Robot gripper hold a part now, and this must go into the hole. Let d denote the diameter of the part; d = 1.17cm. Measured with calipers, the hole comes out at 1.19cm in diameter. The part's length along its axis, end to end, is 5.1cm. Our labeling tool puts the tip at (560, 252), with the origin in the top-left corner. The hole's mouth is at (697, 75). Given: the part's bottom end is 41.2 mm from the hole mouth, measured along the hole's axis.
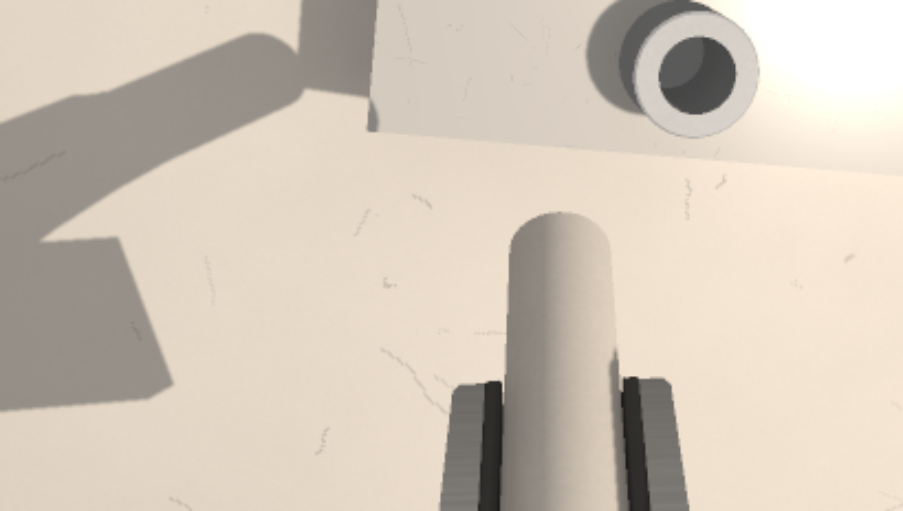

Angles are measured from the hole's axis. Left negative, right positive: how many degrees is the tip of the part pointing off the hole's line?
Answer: 7°
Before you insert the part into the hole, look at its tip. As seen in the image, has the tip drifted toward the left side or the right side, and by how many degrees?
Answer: The right side, 7 degrees
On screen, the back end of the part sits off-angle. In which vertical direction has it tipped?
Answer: Down
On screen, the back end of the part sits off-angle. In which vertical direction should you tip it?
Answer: Up
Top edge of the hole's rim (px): (698, 36)
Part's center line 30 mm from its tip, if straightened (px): (601, 357)
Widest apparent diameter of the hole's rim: 80 px
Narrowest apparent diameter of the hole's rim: 75 px
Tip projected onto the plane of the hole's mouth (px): (524, 161)
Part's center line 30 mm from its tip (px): (563, 450)
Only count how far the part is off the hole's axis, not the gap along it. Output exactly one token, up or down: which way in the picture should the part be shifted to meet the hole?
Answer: up
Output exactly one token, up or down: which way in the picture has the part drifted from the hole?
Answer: down
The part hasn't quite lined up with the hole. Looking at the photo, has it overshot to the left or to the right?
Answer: It has overshot to the left.
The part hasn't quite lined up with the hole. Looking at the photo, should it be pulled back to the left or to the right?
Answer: It should be pulled back to the right.
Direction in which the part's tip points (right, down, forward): [-0.07, -0.56, 0.83]
